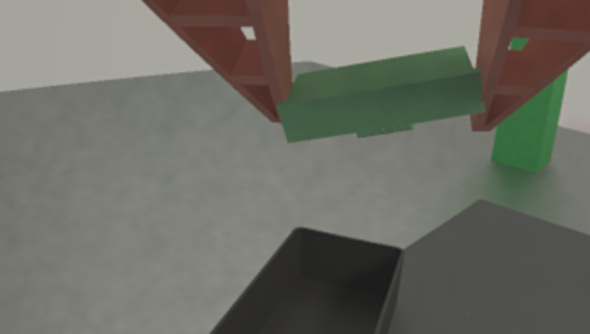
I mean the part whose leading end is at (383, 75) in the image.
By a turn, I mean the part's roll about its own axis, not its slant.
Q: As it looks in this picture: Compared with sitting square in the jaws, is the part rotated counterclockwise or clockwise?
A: counterclockwise
